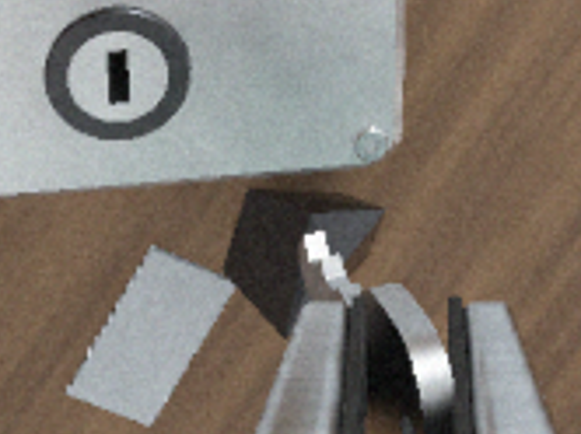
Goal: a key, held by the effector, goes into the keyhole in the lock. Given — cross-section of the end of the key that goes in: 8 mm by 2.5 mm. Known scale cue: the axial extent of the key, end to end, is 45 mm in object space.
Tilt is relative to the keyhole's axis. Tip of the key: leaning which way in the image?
Left
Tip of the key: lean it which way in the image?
Right
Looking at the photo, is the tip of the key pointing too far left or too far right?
It's pointing too far left.
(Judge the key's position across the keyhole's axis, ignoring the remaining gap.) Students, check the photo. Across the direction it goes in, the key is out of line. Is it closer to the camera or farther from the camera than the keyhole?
Farther
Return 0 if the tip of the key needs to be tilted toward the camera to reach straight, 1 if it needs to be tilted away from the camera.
0
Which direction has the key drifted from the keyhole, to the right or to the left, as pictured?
It has drifted to the right.
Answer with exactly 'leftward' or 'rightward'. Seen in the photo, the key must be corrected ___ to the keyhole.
leftward
